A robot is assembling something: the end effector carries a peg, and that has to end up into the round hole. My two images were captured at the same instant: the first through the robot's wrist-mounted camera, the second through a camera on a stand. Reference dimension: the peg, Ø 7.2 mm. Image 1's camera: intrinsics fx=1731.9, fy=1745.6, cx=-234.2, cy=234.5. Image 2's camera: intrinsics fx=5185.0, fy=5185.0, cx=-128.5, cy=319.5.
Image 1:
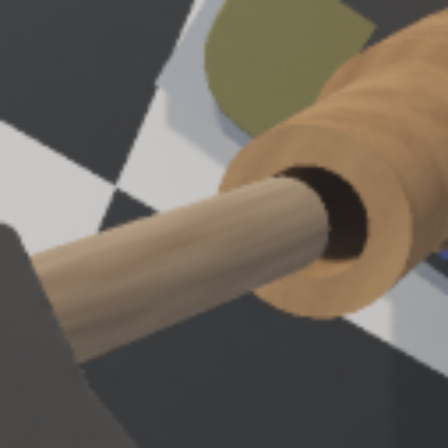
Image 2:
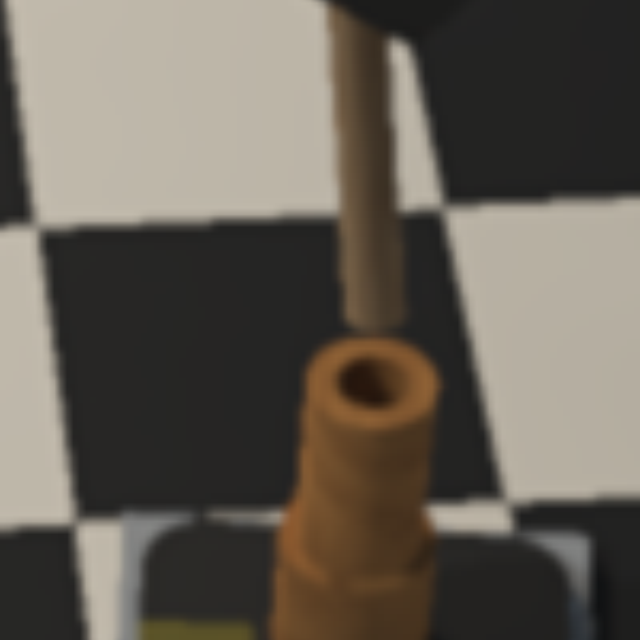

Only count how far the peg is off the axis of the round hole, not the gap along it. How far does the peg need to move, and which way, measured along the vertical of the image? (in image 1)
2 mm toward the bottom

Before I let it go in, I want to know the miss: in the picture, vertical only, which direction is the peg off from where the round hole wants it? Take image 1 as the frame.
Up

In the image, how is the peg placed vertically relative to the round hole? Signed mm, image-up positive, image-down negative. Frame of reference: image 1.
+2 mm

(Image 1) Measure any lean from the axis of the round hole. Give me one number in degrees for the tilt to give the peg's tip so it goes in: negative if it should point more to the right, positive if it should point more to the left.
+5°

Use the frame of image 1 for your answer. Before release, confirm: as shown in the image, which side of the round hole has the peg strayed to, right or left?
Right

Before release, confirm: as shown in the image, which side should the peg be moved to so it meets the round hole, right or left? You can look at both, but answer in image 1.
Left

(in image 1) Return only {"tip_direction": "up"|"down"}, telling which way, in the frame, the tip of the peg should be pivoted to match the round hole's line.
{"tip_direction": "up"}

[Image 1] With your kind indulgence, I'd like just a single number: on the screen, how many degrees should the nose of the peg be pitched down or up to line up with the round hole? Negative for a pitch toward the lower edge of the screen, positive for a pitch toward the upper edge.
+5°

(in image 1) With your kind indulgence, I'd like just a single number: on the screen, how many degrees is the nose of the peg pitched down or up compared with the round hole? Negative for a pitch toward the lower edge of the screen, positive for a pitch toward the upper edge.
-5°
